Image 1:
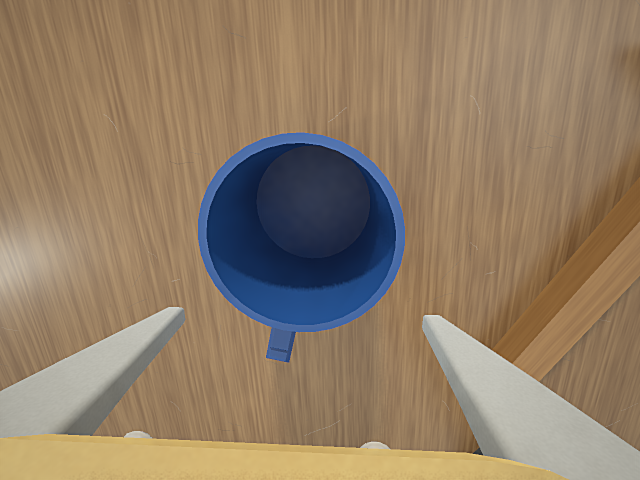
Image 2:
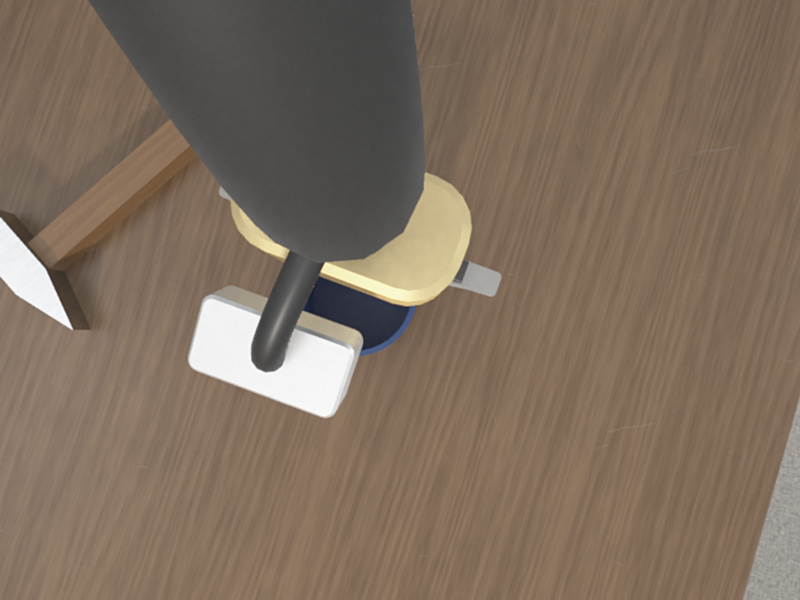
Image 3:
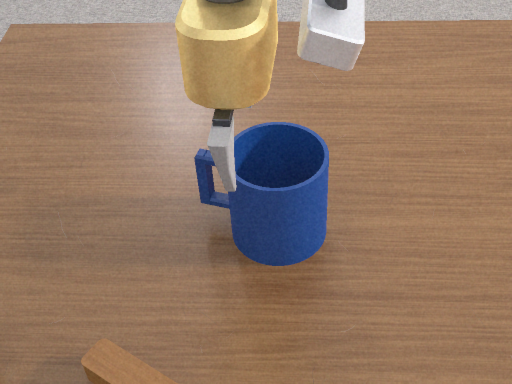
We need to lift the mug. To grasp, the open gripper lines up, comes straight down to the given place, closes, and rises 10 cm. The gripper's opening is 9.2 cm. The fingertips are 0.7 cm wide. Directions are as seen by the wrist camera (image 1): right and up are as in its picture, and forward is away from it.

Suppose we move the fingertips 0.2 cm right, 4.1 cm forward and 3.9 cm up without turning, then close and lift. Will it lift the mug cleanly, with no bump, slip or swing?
Yes.

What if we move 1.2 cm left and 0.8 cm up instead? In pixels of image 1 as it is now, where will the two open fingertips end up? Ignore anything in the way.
(154, 292) and (392, 299)

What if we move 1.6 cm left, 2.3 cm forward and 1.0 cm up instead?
(172, 279) and (369, 285)

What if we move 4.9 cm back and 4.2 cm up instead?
(87, 181) and (499, 188)

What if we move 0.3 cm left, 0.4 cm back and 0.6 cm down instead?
(173, 333) and (418, 342)
